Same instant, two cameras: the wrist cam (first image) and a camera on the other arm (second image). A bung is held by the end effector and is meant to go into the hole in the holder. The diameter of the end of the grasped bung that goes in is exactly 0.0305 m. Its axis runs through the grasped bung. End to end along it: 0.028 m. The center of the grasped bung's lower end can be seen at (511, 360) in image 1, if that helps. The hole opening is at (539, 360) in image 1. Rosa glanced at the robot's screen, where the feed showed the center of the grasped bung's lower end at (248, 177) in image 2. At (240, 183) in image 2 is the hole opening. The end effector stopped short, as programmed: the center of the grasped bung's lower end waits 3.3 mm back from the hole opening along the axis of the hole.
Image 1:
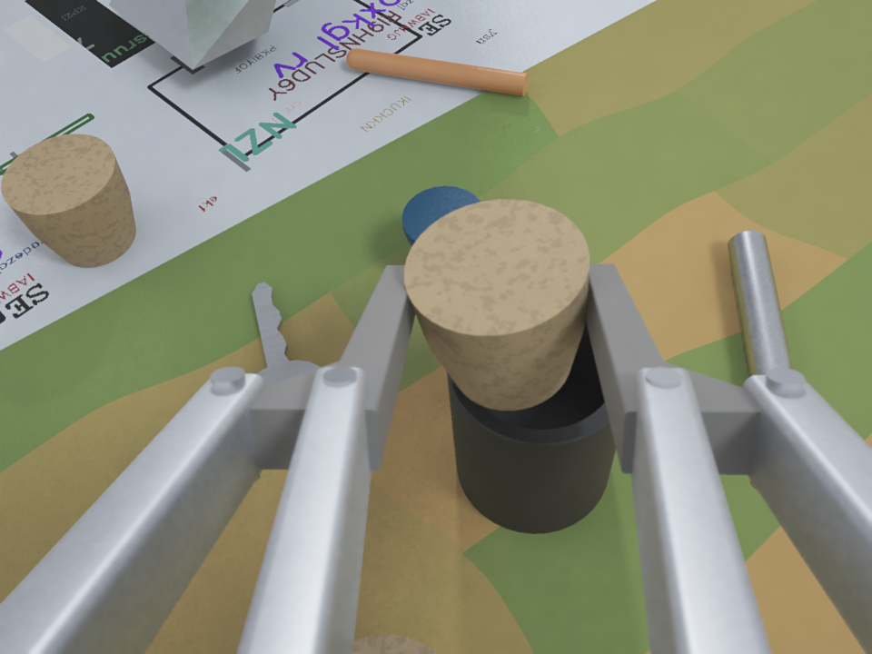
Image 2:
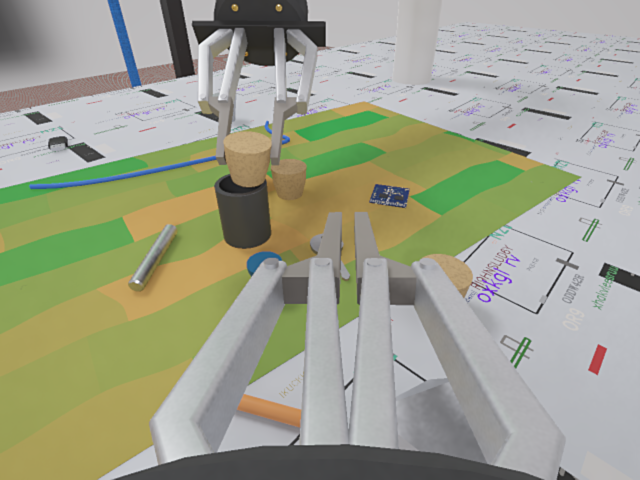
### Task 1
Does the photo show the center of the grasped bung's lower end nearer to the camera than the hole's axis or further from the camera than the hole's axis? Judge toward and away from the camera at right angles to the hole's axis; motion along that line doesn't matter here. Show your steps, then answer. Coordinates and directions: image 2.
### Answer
Image 2: leading end at (248, 177), hole at (240, 183)
Image 1: leading end at (511, 360), hole at (539, 360)
Let g be the gap along the axis, d the offset away from image 2's camera, and s the offset to the right in image 2
s ≈ 6.1 mm
In image 2 it looks 3.2 mm out along the axis: 0.89 g + 0.46 d - 0.01 s = 3.2
In image 1 it looks -0.4 mm out along the axis: 0.54 g - 0.8 d - 0.26 s = -0.4
Solving: g = 3.3 mm, d = 0.7 mm
Answer: Further
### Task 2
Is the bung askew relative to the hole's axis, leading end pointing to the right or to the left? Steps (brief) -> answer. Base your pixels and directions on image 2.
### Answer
Leading end at (248, 177)
20 mm back along its center line: (248, 153)
If it were straight, that would be at (245, 152)
The difference has a component of 2.5 px to the right
At about 1.45 px/mm, that's 2.5 / 1.45 = 1.7 mm
Its upper end leans asin(1.7 / 20) = 5° that way, so its leading end points to the left
Answer: Left
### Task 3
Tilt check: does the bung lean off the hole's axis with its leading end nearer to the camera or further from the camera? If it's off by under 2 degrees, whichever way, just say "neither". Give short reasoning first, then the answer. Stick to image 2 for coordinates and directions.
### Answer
If it were straight, the bung would be seen about 63° from end-on
It's seen about 58° from end-on
Its upper end leans 63 - 58 = 5° nearer to the camera, so its leading end points further from the camera
Answer: Further
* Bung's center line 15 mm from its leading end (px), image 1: (503, 312)
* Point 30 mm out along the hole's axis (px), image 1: (546, 268)
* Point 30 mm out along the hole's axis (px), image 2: (235, 143)
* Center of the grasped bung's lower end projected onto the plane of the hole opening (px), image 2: (249, 181)
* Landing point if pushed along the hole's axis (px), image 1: (511, 369)
